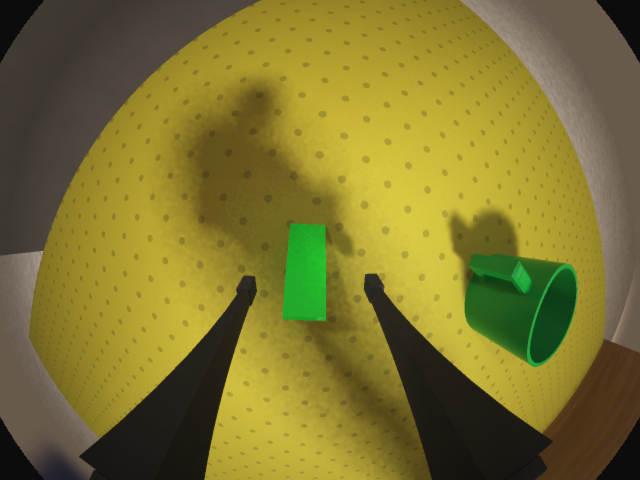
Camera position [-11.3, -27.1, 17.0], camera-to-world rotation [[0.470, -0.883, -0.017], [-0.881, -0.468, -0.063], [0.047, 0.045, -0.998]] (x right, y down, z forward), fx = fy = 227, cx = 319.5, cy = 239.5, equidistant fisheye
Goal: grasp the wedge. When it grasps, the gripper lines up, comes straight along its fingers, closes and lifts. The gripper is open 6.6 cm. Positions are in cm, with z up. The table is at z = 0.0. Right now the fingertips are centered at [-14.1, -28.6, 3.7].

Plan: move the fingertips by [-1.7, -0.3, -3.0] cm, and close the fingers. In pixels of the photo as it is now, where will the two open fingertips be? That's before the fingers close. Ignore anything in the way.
[259, 295] and [347, 294]

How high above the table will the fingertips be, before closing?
0.7 cm

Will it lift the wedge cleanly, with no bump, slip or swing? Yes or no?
Yes
